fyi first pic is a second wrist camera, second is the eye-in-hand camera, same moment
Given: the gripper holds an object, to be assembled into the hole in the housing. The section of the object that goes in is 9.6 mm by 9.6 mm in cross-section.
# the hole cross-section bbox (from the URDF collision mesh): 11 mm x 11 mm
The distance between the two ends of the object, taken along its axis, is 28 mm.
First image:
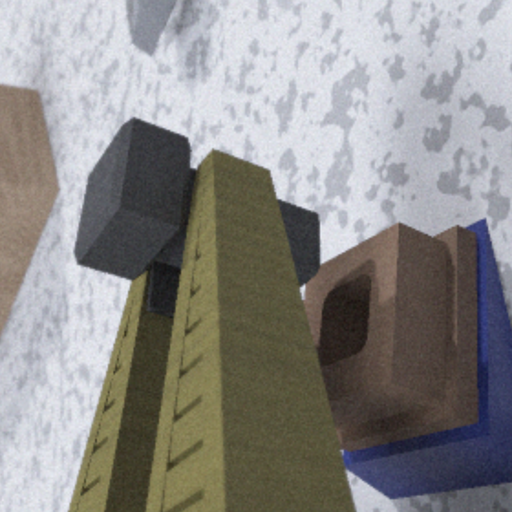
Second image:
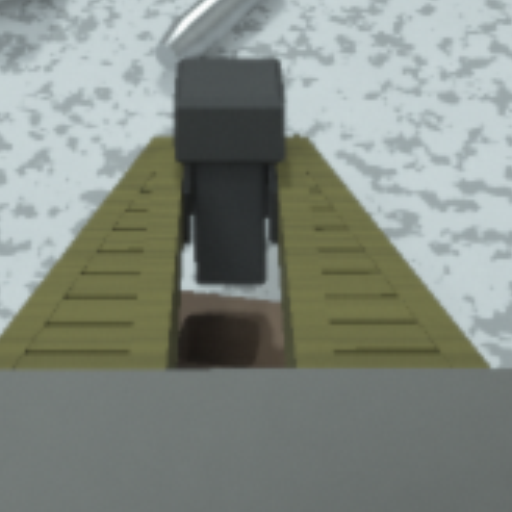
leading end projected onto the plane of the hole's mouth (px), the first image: (348, 275)
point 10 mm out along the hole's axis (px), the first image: (280, 296)
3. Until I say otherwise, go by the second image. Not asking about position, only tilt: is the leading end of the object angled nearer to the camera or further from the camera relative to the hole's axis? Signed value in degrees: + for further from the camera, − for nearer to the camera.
+2
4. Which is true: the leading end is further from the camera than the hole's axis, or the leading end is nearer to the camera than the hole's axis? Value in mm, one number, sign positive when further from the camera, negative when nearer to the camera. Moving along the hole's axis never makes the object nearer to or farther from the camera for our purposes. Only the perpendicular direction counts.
+6.2
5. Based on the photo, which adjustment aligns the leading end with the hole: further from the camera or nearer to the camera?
nearer
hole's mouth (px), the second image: (218, 339)
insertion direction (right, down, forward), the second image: [-0.02, 0.89, 0.46]
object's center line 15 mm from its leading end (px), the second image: (229, 170)
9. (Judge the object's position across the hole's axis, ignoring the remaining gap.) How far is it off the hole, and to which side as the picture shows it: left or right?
1.2 mm to the right
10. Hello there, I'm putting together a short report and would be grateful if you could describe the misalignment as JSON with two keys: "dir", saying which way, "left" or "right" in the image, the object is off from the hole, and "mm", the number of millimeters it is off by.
{"dir": "right", "mm": 1.2}
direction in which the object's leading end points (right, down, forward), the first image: [0.87, 0.33, 0.37]
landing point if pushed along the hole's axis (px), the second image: (228, 313)
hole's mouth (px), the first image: (343, 320)
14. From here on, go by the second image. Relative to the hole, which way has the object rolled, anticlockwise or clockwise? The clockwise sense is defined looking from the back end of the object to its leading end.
anticlockwise
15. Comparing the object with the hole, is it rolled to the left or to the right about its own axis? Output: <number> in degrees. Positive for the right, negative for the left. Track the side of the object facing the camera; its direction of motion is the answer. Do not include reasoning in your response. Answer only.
+9
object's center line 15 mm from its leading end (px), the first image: (198, 222)
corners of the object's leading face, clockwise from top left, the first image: (281, 243), (319, 208), (321, 270), (281, 304)
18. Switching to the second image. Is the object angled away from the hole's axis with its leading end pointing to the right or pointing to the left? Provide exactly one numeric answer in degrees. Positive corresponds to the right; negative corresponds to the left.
+2
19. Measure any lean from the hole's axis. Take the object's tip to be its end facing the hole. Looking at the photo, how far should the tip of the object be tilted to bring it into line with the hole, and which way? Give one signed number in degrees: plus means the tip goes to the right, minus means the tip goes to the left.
-2°
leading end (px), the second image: (230, 265)
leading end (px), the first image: (300, 256)
